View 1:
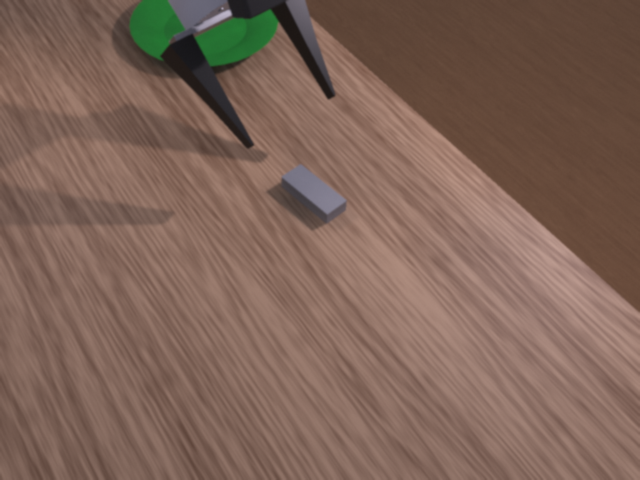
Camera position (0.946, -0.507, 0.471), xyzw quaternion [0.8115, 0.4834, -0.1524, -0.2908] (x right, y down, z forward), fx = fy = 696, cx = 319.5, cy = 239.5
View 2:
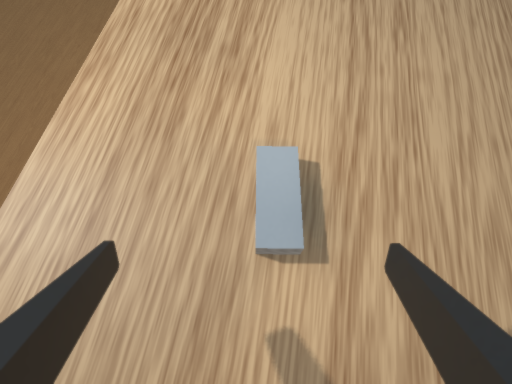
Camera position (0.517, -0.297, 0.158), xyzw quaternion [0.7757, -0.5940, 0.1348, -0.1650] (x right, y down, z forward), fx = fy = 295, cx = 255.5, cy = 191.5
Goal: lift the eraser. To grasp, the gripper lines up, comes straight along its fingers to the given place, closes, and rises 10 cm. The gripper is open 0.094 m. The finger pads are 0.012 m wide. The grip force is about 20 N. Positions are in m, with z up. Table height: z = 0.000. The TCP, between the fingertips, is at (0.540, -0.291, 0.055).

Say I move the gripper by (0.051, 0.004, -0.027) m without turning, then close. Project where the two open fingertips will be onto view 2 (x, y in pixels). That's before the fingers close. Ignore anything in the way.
(177, 166) and (364, 168)

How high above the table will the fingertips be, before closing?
0.028 m

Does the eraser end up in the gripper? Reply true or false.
false

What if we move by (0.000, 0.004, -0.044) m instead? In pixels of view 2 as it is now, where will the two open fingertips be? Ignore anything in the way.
(146, 271) and (341, 273)

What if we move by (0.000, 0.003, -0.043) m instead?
(147, 271) and (342, 273)

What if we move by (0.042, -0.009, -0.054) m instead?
(203, 208) and (368, 209)

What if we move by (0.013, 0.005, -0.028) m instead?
(144, 237) and (351, 239)

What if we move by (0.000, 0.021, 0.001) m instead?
(60, 236) and (327, 239)

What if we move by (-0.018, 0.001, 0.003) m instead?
(85, 304) and (384, 306)

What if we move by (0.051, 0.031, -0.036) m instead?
(134, 163) and (308, 165)

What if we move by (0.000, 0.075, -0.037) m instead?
(4, 230) and (199, 232)
